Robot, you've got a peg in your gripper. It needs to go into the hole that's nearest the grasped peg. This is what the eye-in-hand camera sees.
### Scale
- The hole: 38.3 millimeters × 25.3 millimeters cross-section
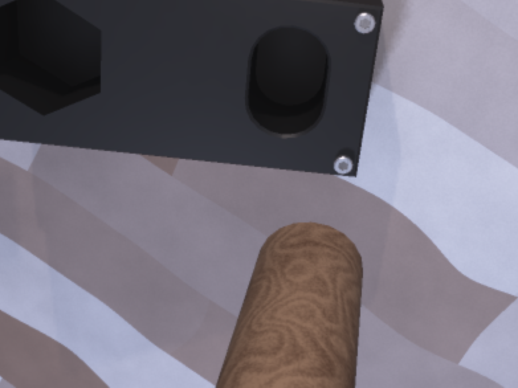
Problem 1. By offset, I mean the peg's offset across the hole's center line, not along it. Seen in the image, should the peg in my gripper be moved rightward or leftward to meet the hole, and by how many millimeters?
Leftward, 10.9 mm

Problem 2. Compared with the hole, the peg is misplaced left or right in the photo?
Right

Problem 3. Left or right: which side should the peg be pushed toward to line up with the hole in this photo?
left

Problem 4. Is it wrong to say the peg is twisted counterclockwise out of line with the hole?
No

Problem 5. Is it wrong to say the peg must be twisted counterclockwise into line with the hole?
Yes

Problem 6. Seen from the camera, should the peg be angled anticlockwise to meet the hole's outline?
No

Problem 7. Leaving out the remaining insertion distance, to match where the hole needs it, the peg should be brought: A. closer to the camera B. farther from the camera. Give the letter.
A

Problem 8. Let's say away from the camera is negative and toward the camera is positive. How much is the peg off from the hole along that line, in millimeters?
-23.5 mm

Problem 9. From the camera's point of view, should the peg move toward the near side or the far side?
Toward the near side.

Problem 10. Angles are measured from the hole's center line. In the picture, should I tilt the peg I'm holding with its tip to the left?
Yes
